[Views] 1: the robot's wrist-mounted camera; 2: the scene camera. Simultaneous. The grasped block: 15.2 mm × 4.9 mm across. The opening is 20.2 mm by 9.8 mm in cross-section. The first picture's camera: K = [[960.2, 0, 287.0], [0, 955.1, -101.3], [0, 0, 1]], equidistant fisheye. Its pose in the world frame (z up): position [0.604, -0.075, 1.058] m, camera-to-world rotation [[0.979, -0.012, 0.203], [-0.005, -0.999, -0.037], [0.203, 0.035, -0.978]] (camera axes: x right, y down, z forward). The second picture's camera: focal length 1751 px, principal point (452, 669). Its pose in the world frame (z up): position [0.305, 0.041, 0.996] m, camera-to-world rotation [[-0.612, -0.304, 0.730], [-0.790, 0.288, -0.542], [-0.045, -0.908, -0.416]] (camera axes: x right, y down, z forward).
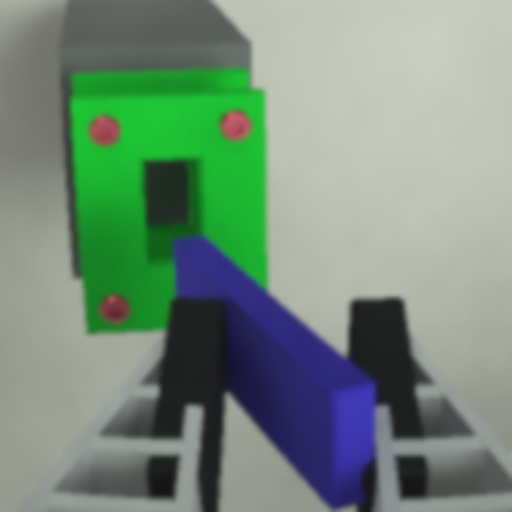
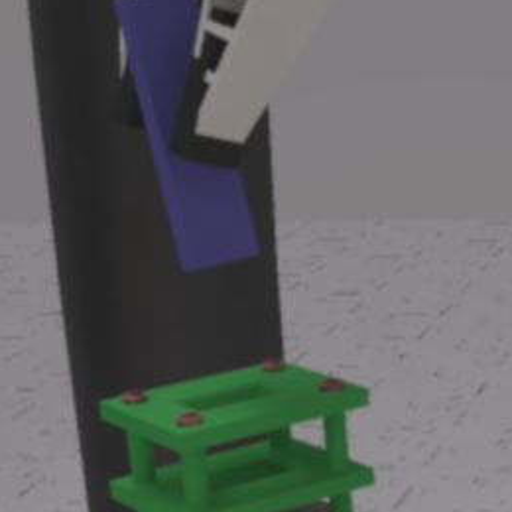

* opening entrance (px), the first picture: (173, 214)
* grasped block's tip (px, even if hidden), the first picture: (190, 283)
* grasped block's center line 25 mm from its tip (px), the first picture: (253, 349)
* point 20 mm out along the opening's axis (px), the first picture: (185, 259)
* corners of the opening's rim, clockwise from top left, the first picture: (143, 162), (199, 160), (202, 264), (148, 267)
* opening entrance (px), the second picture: (230, 395)
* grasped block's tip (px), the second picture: (221, 263)
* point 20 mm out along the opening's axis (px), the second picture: (221, 300)
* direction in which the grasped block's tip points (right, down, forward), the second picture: [0.21, 0.94, 0.28]
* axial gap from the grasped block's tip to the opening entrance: 27 mm
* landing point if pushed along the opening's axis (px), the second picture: (234, 394)
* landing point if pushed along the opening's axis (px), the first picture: (173, 219)
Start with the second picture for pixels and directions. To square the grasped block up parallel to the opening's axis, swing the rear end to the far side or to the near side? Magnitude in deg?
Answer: 9° to the near side
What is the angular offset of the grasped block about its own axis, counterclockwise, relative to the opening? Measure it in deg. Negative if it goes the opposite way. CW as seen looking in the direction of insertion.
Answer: 0
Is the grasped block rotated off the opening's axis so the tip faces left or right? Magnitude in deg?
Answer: 9° right
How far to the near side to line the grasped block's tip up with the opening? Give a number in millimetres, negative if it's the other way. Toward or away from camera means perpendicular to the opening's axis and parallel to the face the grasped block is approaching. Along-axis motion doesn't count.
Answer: 0
